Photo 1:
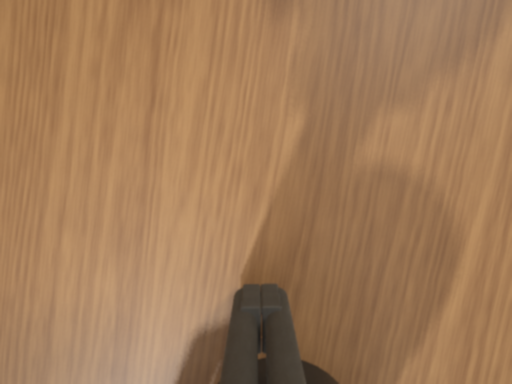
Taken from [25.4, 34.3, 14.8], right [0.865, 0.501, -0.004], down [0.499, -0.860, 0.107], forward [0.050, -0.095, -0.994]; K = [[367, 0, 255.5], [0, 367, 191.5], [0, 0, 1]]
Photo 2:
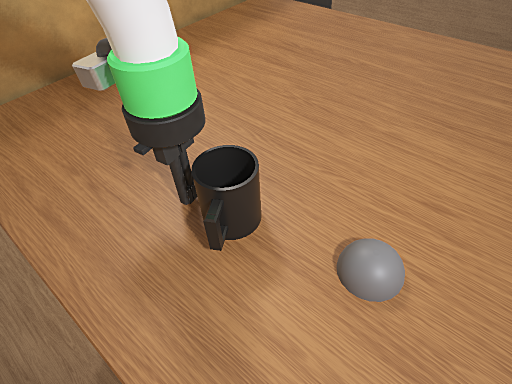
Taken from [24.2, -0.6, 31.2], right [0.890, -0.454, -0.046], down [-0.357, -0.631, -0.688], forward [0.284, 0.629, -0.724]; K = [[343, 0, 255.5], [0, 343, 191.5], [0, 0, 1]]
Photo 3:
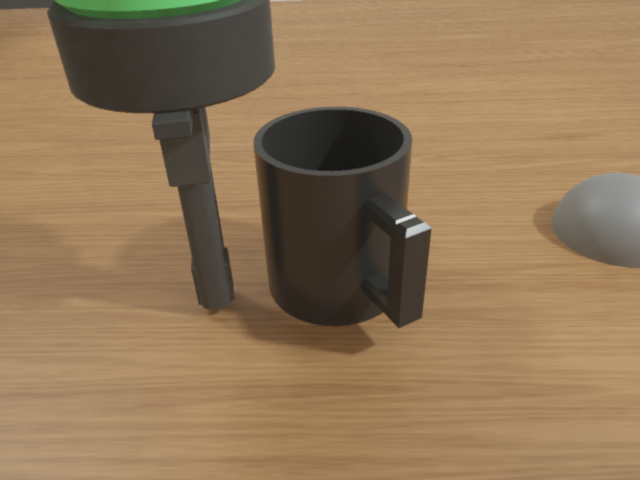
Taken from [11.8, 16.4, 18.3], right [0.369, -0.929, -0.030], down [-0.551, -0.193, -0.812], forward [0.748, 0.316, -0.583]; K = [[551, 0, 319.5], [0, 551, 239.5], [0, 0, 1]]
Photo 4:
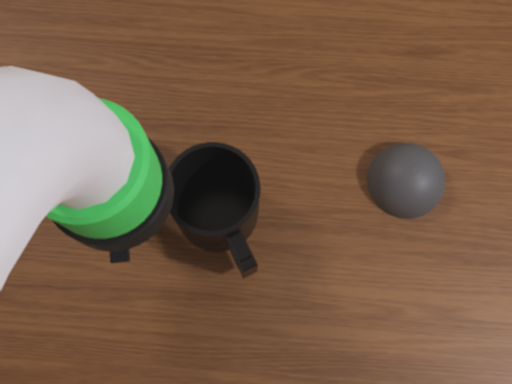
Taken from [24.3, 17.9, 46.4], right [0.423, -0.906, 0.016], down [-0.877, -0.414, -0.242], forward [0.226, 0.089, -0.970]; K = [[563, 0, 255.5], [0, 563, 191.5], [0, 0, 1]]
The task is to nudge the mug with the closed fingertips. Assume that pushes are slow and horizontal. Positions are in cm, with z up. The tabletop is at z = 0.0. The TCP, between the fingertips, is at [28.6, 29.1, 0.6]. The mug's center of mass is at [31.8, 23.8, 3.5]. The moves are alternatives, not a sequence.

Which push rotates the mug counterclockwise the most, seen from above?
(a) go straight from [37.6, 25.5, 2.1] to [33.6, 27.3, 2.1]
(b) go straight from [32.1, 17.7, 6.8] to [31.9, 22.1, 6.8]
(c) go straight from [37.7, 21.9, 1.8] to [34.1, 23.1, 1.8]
(a)
